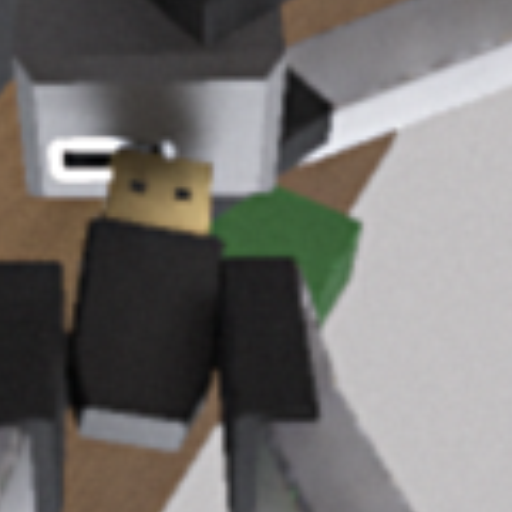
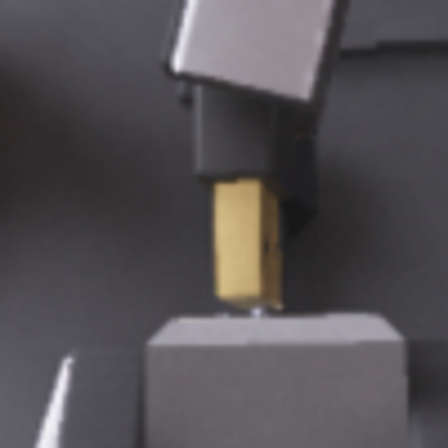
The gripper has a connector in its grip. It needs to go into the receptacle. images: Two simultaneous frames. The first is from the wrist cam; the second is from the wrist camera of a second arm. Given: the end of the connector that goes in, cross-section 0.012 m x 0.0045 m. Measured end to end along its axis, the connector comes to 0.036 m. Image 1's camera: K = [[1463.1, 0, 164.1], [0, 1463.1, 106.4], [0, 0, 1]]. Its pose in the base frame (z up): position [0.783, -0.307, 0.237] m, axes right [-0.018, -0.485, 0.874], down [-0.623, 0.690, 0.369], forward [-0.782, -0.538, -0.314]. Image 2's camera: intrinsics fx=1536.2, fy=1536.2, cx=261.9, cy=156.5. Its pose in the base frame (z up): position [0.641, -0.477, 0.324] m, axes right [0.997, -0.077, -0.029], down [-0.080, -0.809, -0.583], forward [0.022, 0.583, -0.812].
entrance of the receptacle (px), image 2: (245, 317)
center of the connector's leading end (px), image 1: (161, 164)
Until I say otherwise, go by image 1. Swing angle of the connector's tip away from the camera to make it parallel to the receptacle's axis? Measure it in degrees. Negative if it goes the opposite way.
0
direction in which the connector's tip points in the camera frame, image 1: [0.08, -0.74, 0.67]
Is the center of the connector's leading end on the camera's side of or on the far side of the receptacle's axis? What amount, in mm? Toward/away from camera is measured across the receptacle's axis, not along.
camera's side, 0.7 mm
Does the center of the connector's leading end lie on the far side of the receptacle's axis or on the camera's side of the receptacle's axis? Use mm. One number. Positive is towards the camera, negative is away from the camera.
0.7
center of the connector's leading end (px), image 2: (250, 302)
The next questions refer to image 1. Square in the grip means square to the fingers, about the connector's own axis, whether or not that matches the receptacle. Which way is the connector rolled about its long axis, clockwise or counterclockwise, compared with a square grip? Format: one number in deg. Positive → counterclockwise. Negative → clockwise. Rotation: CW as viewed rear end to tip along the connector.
-9
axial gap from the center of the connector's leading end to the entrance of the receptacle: 1.6 mm
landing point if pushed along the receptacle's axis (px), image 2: (250, 317)
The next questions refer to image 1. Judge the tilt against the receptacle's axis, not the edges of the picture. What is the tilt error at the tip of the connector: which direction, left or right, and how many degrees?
Right, 6°
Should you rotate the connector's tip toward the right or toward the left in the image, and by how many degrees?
Toward the left, 6°
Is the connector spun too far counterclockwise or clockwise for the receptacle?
Clockwise
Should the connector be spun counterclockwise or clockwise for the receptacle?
Counterclockwise
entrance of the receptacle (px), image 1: (112, 159)
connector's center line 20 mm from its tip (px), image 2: (246, 116)
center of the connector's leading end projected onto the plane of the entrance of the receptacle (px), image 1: (161, 154)
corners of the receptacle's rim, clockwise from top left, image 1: (59, 146), (164, 145), (164, 171), (61, 173)
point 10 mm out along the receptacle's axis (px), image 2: (243, 225)
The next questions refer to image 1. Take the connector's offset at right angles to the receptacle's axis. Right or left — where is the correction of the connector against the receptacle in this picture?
Left
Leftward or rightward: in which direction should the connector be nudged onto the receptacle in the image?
Leftward
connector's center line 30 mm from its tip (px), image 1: (137, 382)
